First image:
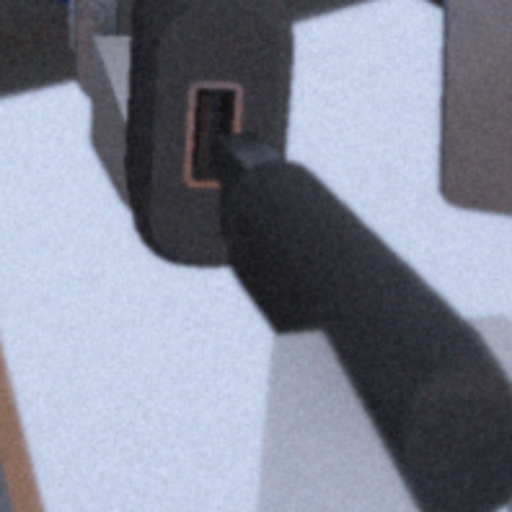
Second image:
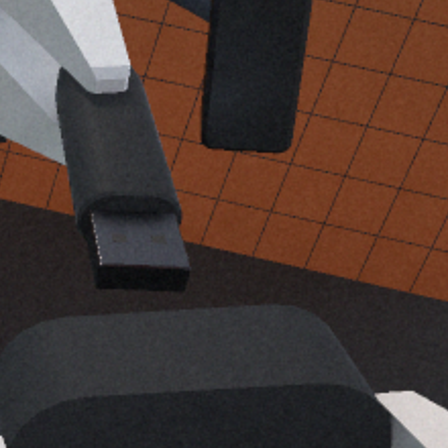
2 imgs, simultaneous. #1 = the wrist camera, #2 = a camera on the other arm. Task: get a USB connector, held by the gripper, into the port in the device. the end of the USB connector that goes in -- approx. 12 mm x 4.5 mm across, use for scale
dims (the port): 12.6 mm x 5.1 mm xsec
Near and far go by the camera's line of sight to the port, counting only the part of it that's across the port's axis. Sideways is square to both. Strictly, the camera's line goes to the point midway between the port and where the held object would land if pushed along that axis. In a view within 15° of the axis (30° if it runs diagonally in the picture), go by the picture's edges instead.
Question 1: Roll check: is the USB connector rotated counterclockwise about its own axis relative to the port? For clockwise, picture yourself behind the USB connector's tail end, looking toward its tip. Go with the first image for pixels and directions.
Yes

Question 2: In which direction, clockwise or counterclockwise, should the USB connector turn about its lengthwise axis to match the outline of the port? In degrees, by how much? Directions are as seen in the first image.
Clockwise, 5°

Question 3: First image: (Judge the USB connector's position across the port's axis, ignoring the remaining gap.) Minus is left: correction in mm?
-0.8 mm

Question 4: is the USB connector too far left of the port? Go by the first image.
no

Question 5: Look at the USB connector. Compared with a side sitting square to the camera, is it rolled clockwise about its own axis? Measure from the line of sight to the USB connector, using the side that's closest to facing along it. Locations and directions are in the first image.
Yes

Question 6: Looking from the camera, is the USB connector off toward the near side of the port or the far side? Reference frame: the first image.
Near side

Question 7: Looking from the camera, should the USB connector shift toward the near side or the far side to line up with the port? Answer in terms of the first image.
Far side

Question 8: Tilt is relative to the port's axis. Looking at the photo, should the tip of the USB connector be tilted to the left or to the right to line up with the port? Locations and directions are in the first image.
To the right.

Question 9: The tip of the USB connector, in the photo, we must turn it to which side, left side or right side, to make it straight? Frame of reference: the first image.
right

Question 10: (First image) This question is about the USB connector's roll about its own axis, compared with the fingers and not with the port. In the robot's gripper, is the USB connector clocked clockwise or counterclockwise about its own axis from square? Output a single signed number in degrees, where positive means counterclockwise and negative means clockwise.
0

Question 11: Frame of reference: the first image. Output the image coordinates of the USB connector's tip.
(237, 183)

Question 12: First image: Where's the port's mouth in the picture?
(213, 135)

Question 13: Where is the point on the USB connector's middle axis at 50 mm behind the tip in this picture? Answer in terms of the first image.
(448, 429)

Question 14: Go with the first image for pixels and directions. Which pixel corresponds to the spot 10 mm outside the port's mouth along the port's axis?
(224, 167)

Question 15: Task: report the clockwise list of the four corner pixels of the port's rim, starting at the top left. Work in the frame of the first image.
(195, 87), (236, 88), (230, 182), (190, 181)

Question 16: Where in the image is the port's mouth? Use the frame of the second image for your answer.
(161, 370)

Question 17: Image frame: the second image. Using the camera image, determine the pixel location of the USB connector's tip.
(142, 279)

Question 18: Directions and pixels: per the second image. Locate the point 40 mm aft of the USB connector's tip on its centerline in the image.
(104, 115)

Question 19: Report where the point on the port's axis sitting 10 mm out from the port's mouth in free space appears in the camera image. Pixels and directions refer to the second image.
(141, 321)

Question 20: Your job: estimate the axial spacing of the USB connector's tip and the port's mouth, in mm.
19.4 mm

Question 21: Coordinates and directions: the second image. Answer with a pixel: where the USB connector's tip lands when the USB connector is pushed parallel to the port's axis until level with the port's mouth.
(180, 369)

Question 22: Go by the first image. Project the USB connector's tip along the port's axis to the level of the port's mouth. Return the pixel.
(214, 118)
